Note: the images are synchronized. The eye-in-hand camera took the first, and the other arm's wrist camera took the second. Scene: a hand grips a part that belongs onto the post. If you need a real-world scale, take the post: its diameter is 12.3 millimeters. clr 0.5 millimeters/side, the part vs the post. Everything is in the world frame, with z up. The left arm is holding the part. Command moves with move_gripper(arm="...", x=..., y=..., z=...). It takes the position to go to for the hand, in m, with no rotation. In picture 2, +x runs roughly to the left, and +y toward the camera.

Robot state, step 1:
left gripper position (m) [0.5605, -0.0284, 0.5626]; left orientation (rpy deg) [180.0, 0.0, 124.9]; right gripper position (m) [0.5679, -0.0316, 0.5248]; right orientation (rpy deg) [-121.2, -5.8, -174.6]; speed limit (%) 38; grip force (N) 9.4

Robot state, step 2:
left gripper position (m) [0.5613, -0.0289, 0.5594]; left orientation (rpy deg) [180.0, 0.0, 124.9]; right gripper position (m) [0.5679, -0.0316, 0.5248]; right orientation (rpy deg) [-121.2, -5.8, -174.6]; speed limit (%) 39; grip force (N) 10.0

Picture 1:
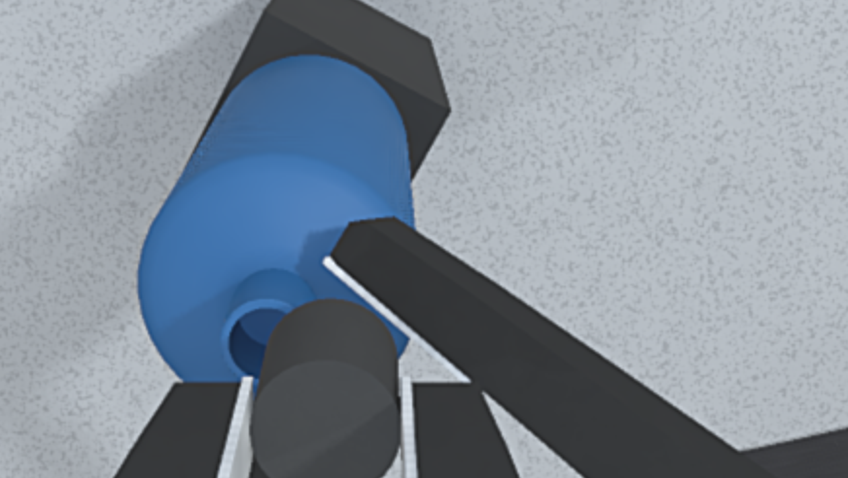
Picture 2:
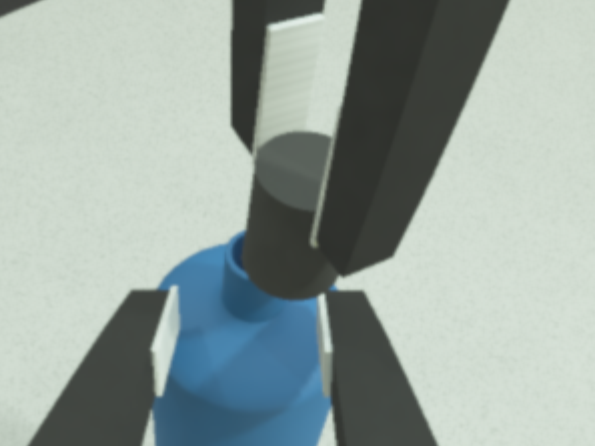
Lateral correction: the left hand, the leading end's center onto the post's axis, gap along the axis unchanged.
move_gripper(arm="left", x=0.5667, y=-0.0355, z=0.5594)
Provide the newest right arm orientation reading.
[-121.2, -5.8, -174.6]
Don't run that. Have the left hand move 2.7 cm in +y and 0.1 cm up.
move_gripper(arm="left", x=0.5613, y=-0.0019, z=0.5604)
